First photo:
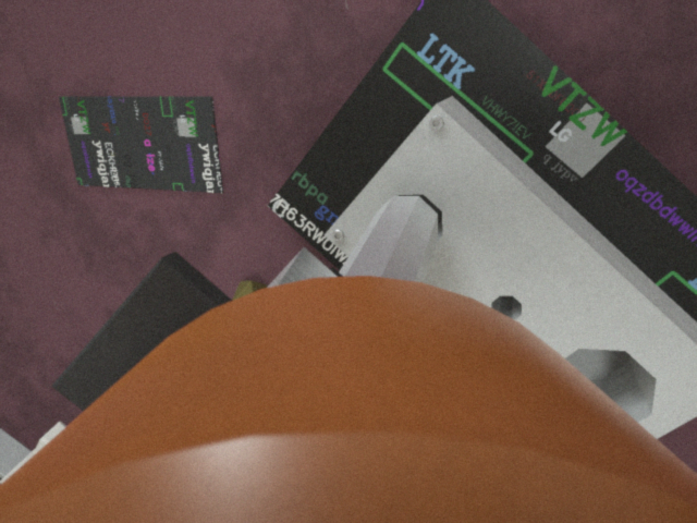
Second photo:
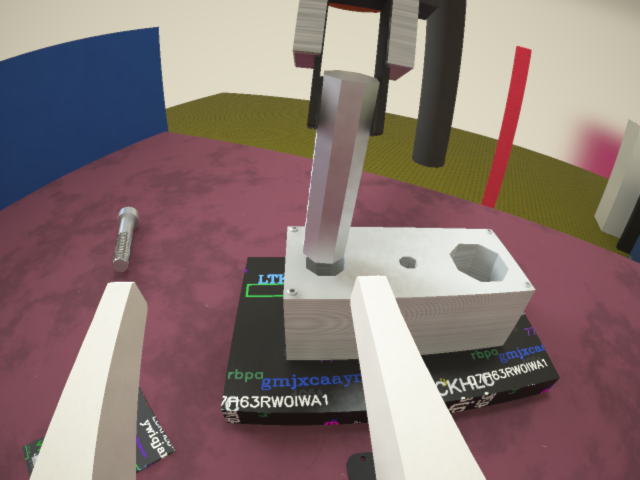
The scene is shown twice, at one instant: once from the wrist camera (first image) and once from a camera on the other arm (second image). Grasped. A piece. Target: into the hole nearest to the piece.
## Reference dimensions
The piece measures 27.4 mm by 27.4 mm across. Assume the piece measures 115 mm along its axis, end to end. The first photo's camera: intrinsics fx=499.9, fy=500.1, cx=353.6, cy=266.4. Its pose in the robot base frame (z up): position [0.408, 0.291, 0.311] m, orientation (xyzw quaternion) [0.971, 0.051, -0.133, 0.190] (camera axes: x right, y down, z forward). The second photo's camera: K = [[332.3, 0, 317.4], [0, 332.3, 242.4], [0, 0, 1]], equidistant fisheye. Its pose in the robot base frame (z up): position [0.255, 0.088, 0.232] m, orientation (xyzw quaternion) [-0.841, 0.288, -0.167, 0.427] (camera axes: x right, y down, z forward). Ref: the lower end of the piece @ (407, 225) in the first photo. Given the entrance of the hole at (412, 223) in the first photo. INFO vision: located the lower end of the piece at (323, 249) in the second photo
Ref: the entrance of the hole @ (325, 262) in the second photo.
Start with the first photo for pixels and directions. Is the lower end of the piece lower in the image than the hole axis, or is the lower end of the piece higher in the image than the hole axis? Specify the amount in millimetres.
higher, 2 mm

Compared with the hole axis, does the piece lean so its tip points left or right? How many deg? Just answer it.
left, 0.6°

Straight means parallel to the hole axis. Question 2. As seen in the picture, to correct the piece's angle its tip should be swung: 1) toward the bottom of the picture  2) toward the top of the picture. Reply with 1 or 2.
1

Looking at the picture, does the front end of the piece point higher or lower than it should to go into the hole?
higher
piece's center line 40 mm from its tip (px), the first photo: (388, 265)
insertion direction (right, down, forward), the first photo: [0.28, -0.36, 0.89]
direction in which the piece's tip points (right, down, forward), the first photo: [0.27, -0.45, 0.85]
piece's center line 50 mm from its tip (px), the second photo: (333, 184)
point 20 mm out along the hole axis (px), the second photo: (327, 239)
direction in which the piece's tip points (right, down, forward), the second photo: [-0.11, 0.77, 0.63]
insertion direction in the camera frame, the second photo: [-0.03, 0.81, 0.58]
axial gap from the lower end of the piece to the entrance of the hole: 11 mm
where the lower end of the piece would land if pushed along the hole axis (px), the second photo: (322, 261)
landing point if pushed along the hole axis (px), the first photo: (411, 218)
